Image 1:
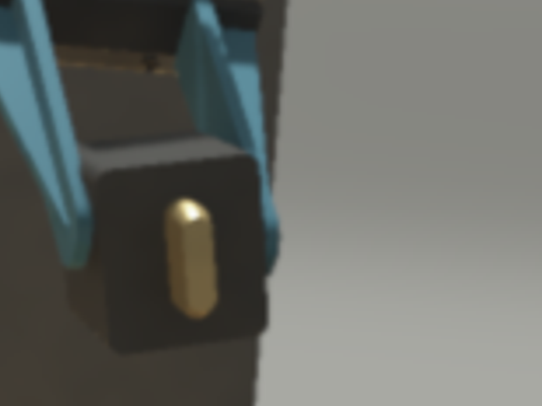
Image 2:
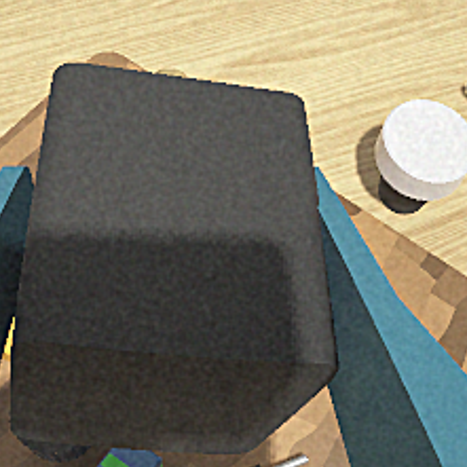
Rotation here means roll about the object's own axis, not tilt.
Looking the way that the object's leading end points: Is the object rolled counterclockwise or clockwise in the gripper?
Clockwise
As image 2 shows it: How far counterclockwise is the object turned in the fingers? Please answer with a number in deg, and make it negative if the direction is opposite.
-10
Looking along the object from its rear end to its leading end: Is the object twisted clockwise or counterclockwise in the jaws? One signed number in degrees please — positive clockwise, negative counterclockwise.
+10
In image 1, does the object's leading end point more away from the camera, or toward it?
Toward
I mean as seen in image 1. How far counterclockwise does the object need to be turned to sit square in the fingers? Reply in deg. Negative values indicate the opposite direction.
-10
